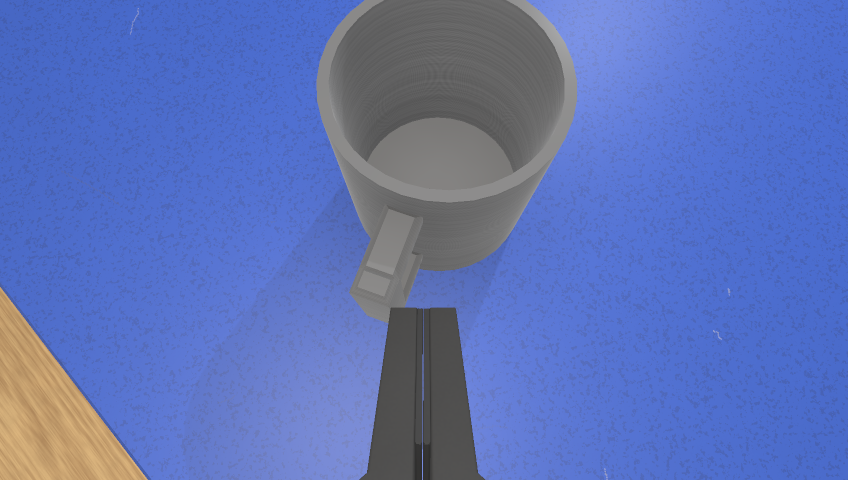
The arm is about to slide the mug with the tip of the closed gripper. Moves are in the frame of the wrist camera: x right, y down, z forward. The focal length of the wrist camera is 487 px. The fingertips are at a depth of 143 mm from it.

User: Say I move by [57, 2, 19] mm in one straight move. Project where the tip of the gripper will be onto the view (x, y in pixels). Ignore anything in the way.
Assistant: [594, 323]

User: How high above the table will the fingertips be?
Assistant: 39 mm

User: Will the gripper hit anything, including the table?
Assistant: No

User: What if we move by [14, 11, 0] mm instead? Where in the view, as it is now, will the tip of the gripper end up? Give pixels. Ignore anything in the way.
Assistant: [471, 366]

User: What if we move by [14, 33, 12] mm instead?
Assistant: [465, 426]

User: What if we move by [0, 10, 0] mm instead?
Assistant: [423, 363]
